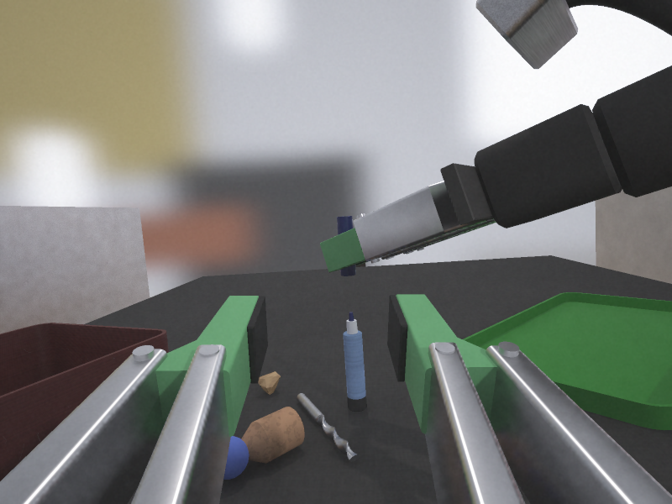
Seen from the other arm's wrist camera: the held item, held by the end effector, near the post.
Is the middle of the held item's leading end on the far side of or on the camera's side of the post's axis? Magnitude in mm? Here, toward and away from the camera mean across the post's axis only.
Hard to tell from this view: probably between 2 mm to the camera's side and 9 mm to the far side. A closer look or another angle would help.

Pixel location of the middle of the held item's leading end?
[348, 274]

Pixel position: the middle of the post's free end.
[350, 312]

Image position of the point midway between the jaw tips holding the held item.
[340, 254]

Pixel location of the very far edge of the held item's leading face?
[348, 273]

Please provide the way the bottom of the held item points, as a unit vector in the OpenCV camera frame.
[0.07, 0.99, 0.10]

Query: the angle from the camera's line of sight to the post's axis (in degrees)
76°

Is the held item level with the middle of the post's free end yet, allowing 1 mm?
No

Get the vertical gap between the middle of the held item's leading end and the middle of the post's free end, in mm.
24 mm

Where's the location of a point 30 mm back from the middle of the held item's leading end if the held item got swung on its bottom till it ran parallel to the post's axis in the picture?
[345, 226]

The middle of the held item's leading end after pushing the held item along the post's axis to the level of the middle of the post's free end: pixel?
[350, 312]
